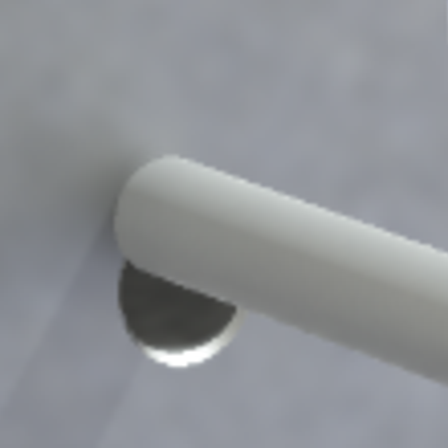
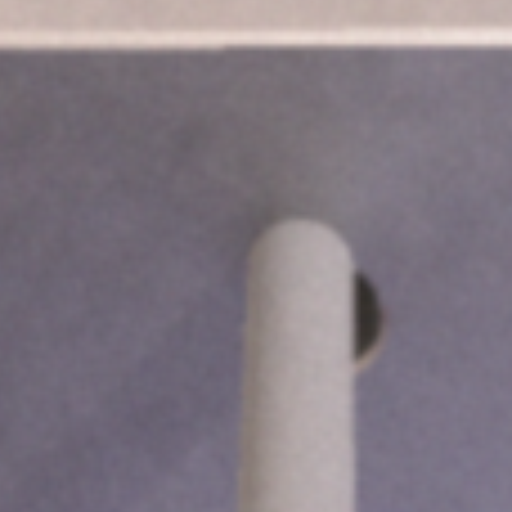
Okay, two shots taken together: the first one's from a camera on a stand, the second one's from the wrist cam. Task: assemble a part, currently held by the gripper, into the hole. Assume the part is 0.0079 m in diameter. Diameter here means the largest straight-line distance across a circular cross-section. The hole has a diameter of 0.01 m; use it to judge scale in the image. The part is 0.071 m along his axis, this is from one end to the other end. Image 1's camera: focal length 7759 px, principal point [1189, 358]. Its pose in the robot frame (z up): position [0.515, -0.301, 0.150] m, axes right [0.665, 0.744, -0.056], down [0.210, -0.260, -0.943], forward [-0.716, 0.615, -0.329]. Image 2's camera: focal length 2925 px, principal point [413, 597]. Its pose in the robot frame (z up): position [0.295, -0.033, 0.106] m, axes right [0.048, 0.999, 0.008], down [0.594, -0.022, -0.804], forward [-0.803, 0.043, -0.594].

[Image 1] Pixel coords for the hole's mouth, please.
[188, 283]
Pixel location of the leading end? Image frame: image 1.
[165, 215]
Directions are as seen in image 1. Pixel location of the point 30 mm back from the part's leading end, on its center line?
[423, 311]
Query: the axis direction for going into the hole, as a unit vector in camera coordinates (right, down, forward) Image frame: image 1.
[-0.65, -0.22, 0.73]
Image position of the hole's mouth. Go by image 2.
[318, 322]
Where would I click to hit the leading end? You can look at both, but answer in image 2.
[300, 265]
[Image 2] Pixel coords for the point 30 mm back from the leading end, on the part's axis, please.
[296, 484]
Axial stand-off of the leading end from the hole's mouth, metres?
0.000 m
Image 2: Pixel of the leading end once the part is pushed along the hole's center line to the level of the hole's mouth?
[300, 264]
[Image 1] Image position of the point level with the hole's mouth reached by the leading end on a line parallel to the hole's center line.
[163, 214]
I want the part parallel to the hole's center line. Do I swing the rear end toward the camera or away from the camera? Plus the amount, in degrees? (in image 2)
0°
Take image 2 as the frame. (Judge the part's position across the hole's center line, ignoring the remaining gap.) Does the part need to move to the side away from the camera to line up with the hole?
Yes
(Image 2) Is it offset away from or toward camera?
Toward
